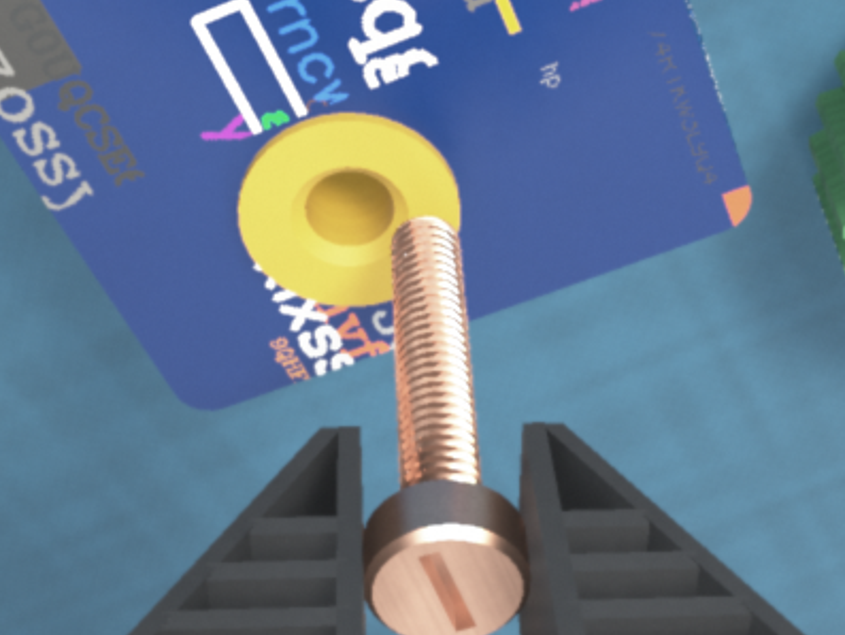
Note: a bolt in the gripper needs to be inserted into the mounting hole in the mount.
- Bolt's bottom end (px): [425, 242]
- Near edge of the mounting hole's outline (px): [347, 179]
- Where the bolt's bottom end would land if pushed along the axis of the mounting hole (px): [424, 233]
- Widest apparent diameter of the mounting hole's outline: 90 px
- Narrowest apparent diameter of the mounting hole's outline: 75 px
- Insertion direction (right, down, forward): [-0.06, -0.67, 0.74]
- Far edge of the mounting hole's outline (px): [351, 254]
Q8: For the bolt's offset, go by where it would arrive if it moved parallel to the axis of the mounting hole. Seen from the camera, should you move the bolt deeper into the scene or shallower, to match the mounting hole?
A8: Shallower
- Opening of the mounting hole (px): [349, 217]
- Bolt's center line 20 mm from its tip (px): [434, 394]
